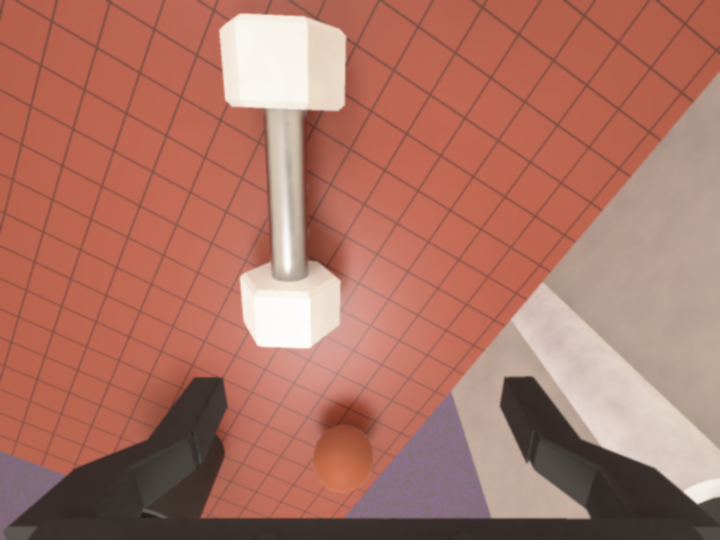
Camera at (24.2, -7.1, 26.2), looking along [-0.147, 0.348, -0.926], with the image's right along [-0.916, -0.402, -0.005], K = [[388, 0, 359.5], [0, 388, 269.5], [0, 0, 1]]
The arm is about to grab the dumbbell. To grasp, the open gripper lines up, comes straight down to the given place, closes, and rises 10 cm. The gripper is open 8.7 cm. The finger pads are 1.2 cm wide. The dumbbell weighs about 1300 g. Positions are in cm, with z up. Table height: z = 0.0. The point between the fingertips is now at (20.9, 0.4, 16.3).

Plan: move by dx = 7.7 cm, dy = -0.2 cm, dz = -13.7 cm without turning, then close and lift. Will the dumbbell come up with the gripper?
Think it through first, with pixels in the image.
Open fingertips: (178, 197) and (320, 197)
Their height above the table: 2.5 cm
Way in: clear.
The fingers overlap it by 1.5 cm from their tips.
Width at the pads: 2.3 cm
Once gripped, the pads press on it head-on.
Weight: about 1300 g
Center of mass: (287, 198), 0.0 cm horizontally from the middle of where it's gripped
The pads can hold that.
Answer: Yes

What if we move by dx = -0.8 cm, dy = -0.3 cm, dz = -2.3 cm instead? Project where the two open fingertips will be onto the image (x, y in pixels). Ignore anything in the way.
(269, 350) and (504, 349)

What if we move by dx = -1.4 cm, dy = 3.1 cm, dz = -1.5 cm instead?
(251, 437) and (478, 436)
